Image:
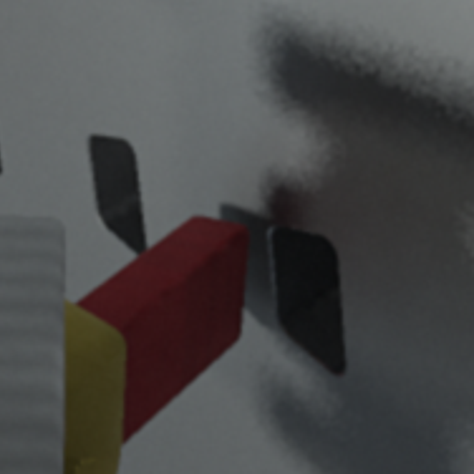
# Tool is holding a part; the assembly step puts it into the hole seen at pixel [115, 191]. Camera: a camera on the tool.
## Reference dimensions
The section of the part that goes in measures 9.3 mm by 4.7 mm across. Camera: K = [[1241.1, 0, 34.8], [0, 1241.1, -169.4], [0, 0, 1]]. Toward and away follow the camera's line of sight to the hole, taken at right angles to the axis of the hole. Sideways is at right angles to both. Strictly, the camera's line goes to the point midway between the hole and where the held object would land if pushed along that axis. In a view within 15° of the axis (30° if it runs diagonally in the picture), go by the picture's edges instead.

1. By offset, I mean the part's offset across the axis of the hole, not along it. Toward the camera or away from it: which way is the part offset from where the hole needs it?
Toward
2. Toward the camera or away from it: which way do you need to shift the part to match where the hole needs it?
Away
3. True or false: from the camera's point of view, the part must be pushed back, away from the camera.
True
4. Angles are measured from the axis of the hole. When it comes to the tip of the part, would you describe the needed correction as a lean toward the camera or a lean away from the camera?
Toward
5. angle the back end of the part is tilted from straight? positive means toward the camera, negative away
+10°
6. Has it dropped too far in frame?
Yes
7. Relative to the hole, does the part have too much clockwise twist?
Yes.
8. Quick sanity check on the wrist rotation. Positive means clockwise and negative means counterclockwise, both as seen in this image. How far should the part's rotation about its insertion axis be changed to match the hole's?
-7°
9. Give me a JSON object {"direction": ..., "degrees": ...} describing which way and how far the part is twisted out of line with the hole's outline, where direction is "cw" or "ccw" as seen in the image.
{"direction": "cw", "degrees": 7}
